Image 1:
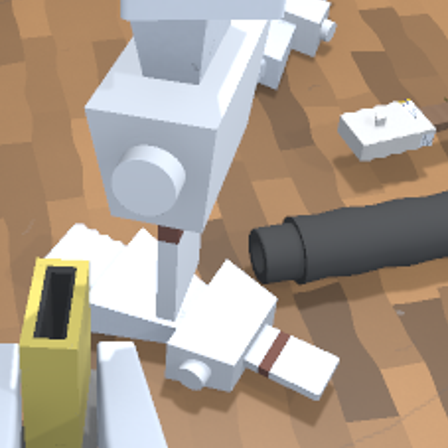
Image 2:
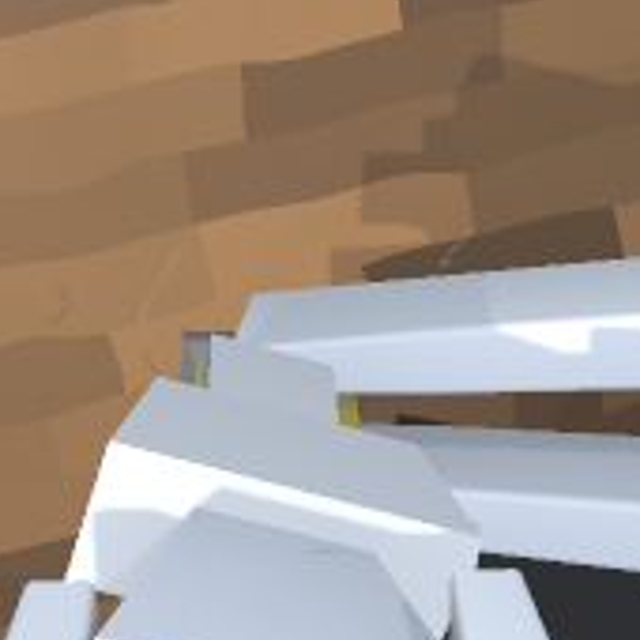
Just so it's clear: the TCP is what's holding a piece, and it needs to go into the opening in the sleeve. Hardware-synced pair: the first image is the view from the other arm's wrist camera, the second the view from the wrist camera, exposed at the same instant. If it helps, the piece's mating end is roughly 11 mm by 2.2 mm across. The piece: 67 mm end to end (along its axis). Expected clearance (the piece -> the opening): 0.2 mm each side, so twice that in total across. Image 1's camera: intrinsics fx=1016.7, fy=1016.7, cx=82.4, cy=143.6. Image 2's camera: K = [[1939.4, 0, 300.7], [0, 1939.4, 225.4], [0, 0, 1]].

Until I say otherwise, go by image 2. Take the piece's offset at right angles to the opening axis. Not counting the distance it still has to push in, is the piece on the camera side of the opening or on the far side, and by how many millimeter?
On the camera side, 14.0 mm.
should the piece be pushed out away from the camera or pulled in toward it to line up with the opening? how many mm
pushed out away from the camera, 14.0 mm
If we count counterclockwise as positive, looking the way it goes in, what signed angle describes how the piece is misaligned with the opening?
-14°
